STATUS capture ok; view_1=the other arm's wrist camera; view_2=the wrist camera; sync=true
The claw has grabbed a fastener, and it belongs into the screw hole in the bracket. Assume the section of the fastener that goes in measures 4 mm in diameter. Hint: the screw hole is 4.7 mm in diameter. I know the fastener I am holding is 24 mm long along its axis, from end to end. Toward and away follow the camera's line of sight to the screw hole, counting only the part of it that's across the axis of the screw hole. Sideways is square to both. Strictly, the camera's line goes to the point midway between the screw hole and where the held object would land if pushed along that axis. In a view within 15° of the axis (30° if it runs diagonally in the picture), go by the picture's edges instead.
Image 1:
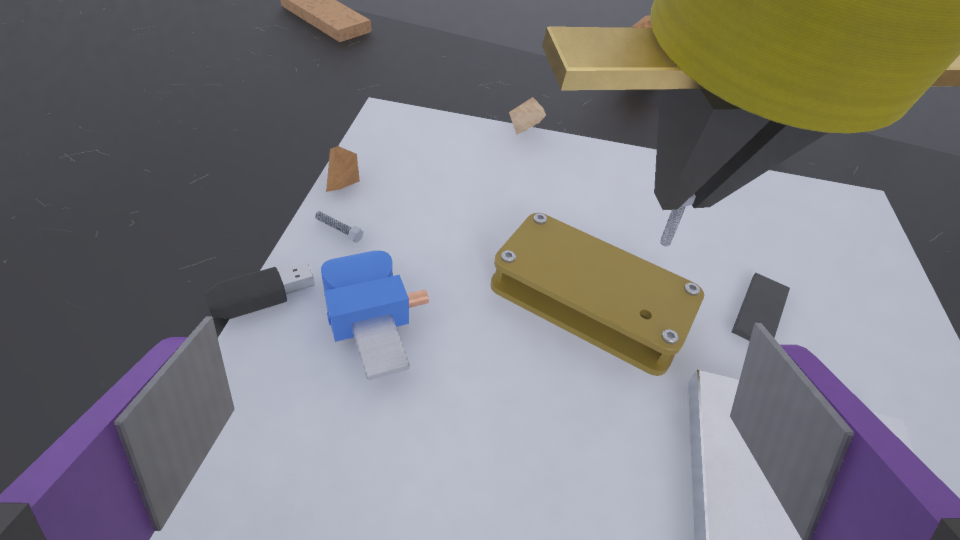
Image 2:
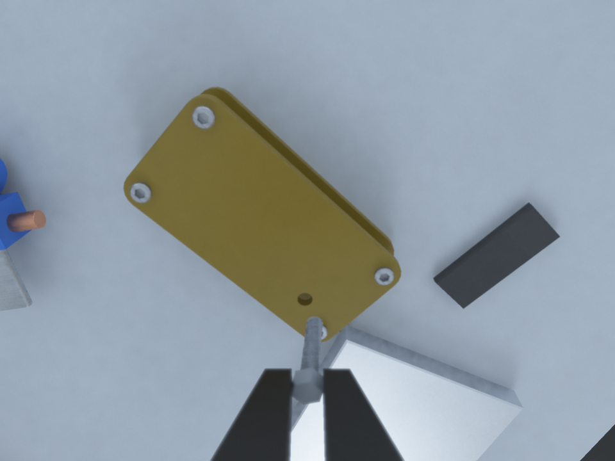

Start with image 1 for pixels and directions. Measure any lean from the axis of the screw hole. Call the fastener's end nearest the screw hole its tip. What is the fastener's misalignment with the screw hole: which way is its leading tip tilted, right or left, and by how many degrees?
Right, 3 degrees
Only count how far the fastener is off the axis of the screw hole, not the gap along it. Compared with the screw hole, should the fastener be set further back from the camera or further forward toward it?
Further forward
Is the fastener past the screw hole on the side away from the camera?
Yes
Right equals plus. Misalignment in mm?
-5.1 mm
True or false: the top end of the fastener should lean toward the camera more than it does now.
False
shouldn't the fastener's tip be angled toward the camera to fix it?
yes
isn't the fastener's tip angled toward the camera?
no
